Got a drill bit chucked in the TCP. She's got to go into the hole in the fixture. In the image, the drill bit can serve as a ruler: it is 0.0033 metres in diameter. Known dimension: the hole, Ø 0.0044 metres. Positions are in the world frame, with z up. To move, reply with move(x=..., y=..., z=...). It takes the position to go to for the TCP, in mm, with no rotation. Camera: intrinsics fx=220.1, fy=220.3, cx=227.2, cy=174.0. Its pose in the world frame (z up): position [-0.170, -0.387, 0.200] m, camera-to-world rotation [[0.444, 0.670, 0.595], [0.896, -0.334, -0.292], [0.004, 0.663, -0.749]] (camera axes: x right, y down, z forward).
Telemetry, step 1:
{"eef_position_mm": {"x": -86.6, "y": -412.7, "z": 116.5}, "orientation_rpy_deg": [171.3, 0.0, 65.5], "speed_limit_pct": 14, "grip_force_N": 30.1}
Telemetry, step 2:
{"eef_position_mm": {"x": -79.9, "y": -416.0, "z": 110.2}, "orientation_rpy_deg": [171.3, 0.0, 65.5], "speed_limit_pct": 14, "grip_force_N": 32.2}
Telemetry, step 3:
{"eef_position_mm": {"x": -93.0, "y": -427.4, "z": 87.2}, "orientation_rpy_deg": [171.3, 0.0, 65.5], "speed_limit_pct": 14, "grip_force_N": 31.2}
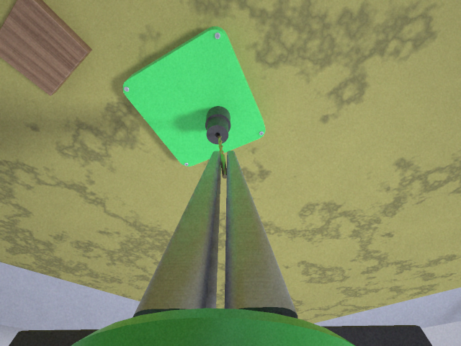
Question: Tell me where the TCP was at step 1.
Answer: {"x": -86.6, "y": -412.7, "z": 116.5}
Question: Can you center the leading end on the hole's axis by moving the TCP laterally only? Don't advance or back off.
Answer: move(x=-92.7, y=-429.7, z=87.2)
